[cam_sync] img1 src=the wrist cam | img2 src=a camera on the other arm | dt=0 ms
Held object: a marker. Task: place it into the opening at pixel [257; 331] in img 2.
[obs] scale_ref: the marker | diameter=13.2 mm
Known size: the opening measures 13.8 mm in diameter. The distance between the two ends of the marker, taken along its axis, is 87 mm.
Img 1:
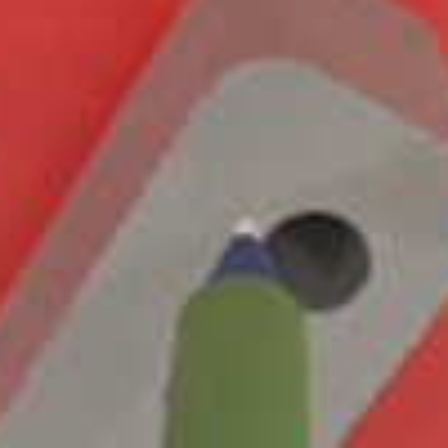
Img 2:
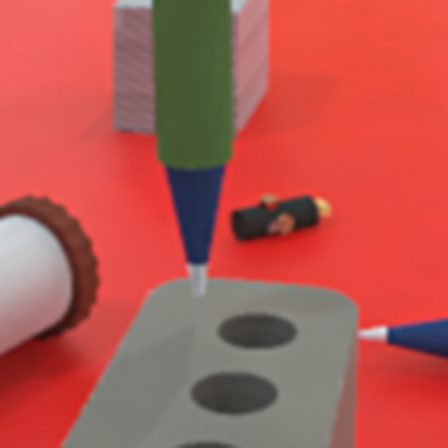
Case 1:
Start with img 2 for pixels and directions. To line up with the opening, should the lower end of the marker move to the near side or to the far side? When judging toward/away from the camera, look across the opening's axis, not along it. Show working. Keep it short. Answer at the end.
Img 2: leading end at (198, 295), opening at (257, 331)
Img 1: leading end at (246, 224), opening at (313, 263)
Let g be the gap along the axis, d the offset away from img 2's camera, and s the offset to the right in img 2
s ≈ -10.1 mm
In img 2 it looks 5.7 mm out along the axis: 0.9 g + 0.44 d + 0.01 s = 5.7
In img 1 it looks -5.3 mm out along the axis: 0.46 g - 0.79 d + 0.41 s = -5.3
Solving: g = 4.5 mm, d = 4.1 mm
So: near side
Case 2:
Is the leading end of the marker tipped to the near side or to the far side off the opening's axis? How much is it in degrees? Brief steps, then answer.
Leading end at (198, 295)
50 mm back along its center line: (191, 14)
If it were straight, that would be at (200, 14)
The difference has a component of 0.7 px to the near side
At about 1.43 px/mm, that's 0.7 / 1.43 = 0.5 mm
Its back end leans asin(0.5 / 50) = 1° that way, so its leading end points to the far side
So: 1° to the far side
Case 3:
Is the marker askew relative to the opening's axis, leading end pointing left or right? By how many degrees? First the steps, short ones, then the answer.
Leading end at (198, 295)
50 mm back along its center line: (191, 14)
If it were straight, that would be at (200, 14)
The difference has a component of 9.2 px left
At about 6.04 px/mm, that's 9.2 / 6.04 = 1.5 mm
Its back end leans asin(1.5 / 50) = 2° that way, so its leading end points right
So: 2° right
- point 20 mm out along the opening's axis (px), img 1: (323, 348)
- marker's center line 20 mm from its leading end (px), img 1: (242, 307)
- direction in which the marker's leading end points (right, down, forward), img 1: [0.03, -0.45, 0.89]
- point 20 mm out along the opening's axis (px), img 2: (259, 220)
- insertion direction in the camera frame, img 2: [-0.01, 0.98, 0.20]
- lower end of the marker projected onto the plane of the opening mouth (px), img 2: (198, 320)
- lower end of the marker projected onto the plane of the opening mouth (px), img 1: (245, 207)
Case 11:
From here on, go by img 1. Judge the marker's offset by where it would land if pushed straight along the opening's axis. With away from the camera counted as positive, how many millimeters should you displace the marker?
8.0 mm
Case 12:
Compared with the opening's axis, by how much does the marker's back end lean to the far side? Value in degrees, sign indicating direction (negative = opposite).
0
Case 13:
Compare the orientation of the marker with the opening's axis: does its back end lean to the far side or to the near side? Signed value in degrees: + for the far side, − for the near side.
0
